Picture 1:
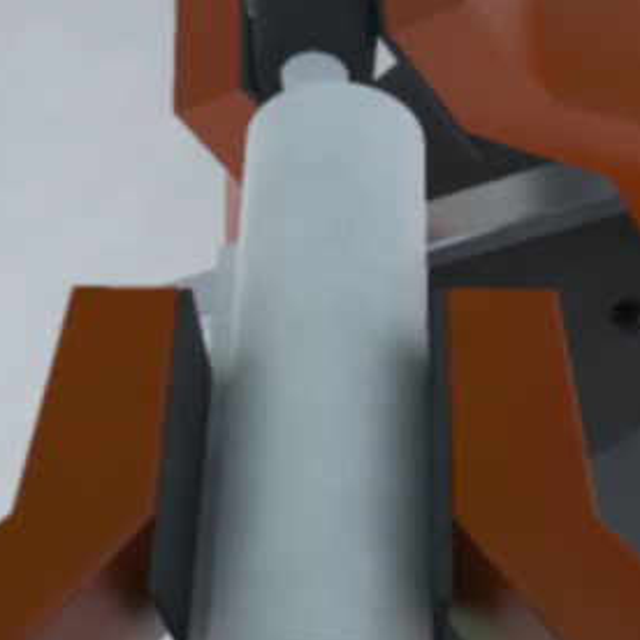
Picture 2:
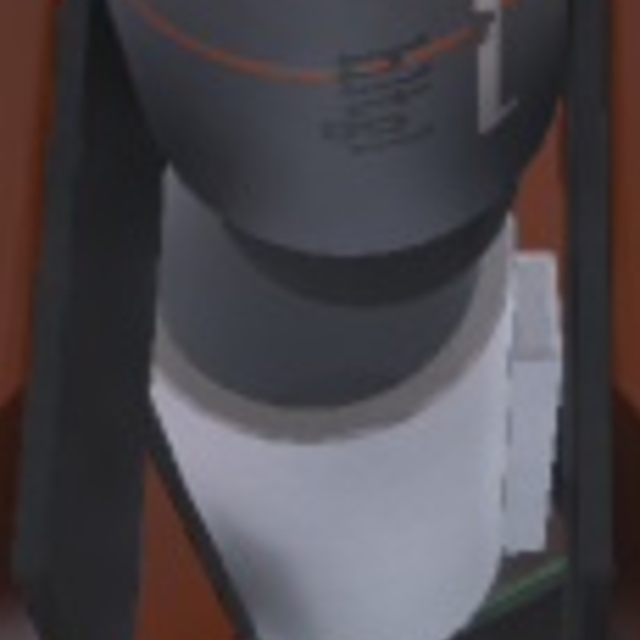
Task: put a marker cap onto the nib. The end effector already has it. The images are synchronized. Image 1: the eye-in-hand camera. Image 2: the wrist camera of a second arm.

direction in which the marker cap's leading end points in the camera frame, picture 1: [0.01, -0.87, 0.50]
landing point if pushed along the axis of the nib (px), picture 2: [308, 221]
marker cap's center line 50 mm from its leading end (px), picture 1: [321, 603]
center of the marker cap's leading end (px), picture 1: [335, 144]
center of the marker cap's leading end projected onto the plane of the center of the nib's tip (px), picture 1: [336, 121]
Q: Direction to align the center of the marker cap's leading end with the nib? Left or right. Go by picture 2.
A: right
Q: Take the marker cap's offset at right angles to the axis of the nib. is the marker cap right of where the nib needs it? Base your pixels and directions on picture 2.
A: no
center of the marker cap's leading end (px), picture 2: [312, 244]
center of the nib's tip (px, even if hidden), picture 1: [312, 128]
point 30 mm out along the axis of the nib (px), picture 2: [397, 406]
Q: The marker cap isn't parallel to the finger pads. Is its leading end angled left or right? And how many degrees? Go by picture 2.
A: 0 degrees
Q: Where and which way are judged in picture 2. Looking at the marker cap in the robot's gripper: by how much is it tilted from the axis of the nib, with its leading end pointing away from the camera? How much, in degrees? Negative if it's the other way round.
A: -1
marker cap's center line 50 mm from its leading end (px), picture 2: [355, 501]
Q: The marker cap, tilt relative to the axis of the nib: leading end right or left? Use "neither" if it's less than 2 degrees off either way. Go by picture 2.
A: neither
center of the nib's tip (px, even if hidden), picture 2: [373, 218]
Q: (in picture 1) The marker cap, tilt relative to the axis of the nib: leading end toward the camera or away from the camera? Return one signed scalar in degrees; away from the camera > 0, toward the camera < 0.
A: 1
